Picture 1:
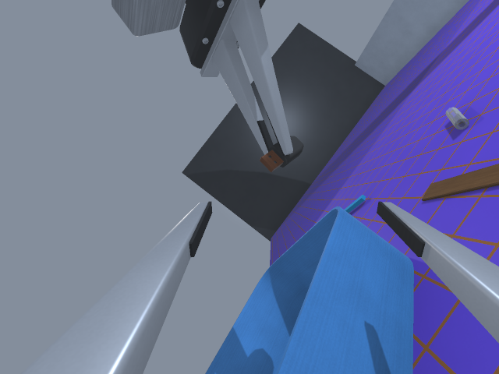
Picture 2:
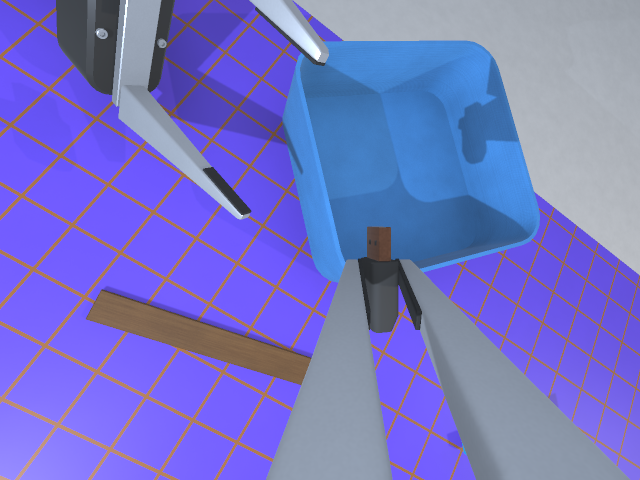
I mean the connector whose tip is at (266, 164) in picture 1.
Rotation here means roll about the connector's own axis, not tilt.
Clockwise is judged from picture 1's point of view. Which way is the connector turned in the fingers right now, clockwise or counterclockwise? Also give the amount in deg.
Counterclockwise, 16°
